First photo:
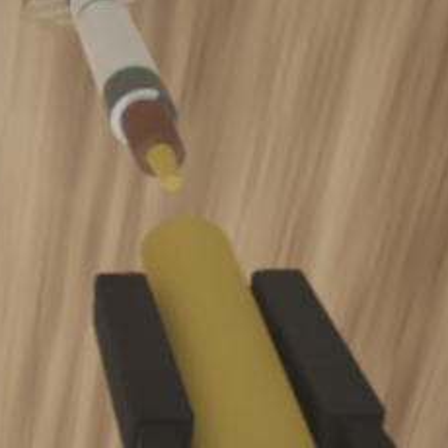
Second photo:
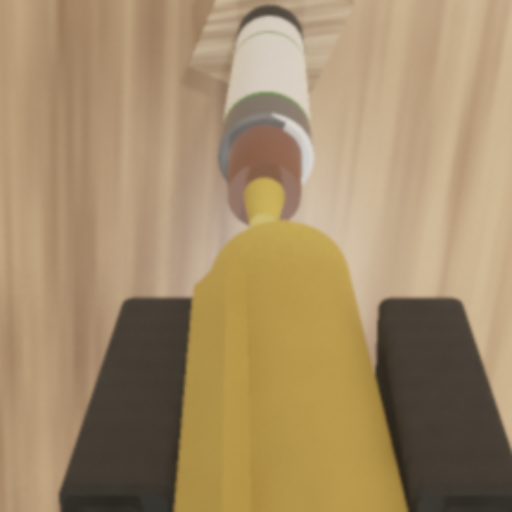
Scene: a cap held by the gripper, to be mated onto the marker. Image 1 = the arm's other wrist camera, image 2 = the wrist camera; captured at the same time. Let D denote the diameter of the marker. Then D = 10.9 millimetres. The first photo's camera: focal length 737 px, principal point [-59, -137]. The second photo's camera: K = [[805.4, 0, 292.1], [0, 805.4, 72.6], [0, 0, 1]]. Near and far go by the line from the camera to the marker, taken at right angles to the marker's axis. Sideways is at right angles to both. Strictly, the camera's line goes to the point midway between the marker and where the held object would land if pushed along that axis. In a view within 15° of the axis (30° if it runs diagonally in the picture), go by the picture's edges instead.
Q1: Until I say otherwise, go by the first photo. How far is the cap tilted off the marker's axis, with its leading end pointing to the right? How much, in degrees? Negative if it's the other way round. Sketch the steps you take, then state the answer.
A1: Leading end at [185, 251]
30 mm back along its center line: [246, 436]
If it were straight, that would be at [258, 435]
The difference has a component of 11.7 px to the left
At about 7.93 px/mm, that's 11.7 / 7.93 = 1.5 mm
Its rear end leans asin(1.5 / 30) = 3° that way, so its leading end points to the right
=> 3
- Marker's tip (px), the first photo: [172, 183]
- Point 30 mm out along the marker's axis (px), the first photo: [233, 325]
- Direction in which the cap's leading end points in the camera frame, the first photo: [0.06, -0.28, 0.96]
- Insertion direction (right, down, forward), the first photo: [0.00, -0.27, 0.96]
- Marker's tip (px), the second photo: [263, 225]
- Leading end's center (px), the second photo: [279, 281]
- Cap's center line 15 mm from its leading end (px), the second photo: [288, 378]
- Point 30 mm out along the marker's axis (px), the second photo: [256, 397]
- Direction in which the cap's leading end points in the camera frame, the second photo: [-0.07, -0.32, 0.94]
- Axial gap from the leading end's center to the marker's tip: 14.5 mm
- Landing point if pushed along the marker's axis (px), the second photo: [279, 214]
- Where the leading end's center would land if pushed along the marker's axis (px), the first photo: [160, 190]
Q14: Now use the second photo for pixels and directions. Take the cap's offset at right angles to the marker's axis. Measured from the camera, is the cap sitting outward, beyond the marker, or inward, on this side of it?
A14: Inward
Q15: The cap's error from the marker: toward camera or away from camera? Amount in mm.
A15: Toward camera, 1.6 mm.
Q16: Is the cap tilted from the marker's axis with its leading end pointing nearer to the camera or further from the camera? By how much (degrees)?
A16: 0 degrees
